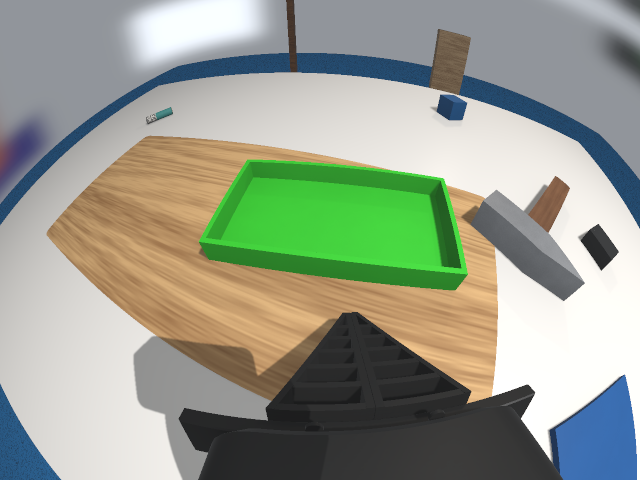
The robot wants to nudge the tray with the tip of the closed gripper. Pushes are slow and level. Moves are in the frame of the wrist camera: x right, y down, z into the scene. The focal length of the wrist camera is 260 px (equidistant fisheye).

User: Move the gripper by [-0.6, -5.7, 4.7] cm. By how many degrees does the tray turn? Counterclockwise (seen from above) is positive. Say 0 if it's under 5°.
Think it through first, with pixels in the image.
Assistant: The push goes from [349, 324] to [334, 222].
In the image, it goes mostly up.
The center of mass is at [337, 217]. Projected to the push's height, it's at [337, 211].
The push's line passes through the center of mass.
Pushing up, through the center of mass, slides it with almost no turn.
Answer: 0
